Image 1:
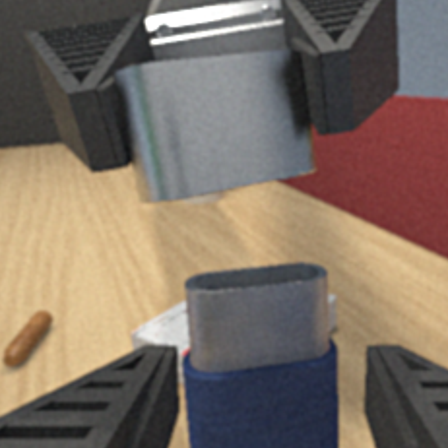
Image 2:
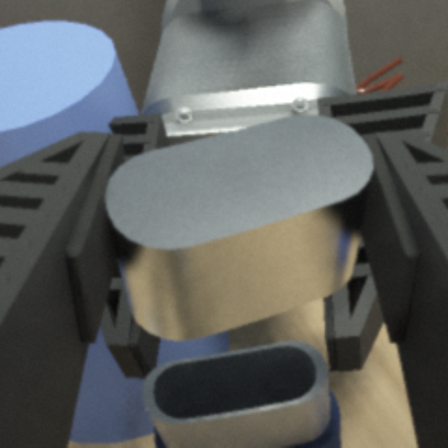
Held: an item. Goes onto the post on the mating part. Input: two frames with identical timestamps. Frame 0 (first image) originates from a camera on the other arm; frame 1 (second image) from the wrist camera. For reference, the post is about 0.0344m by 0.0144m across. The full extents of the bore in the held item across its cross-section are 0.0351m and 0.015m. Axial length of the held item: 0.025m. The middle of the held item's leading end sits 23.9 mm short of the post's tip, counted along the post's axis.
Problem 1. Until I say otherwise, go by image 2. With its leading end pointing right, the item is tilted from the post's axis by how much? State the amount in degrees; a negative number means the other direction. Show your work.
Leading end at (242, 275)
20 mm back along its center line: (242, 199)
If it were straight, that would be at (227, 194)
The difference has a component of 14.0 px right
At about 6.83 px/mm, that's 14.0 / 6.83 = 2.0 mm
Its back end leans asin(2.0 / 20) = 6° that way, so its leading end points left
=> -6

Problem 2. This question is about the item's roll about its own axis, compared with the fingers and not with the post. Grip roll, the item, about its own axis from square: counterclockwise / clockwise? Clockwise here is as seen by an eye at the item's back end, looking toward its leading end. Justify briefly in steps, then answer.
Across its leading end, its midline runs from (129, 306) to (346, 240)
Square in the fingers, that would run from (126, 272) to (358, 272)
So it's rolled about 21° counterclockwise
=> Counterclockwise

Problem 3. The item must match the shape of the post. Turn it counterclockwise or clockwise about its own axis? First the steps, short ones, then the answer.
Across its leading end, its midline runs from (129, 306) to (346, 240)
Matched to the post, that would run from (125, 286) to (355, 258)
So it's rolled about 12° counterclockwise
=> Clockwise

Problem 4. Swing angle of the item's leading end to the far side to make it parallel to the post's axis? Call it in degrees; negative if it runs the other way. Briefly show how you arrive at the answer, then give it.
Leading end at (242, 275)
20 mm back along its center line: (242, 199)
If it were straight, that would be at (227, 194)
The difference has a component of 6.7 px to the near side
At about 4.76 px/mm, that's 6.7 / 4.76 = 1.4 mm
Its back end leans asin(1.4 / 20) = 4° that way, so its leading end points to the far side
=> -4

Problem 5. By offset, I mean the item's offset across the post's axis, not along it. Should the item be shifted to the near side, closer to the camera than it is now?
Yes

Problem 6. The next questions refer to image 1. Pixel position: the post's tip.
(256, 276)

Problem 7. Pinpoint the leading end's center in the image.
(232, 184)

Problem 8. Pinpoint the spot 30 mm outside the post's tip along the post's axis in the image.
(250, 151)

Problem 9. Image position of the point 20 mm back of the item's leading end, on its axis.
(215, 89)

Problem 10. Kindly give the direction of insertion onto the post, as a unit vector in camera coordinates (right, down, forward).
[0.04, 0.98, 0.20]

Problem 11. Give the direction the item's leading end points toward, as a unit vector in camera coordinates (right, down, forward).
[0.16, 0.98, 0.16]

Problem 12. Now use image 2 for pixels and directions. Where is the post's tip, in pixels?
(234, 382)

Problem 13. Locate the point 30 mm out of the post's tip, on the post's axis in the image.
(210, 293)

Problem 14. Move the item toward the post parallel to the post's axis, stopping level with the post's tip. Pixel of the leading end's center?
(256, 346)

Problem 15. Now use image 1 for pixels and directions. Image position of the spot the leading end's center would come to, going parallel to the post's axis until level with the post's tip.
(238, 289)

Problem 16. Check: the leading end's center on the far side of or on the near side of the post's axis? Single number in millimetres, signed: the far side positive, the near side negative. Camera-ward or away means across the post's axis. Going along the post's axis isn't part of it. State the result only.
-7.8
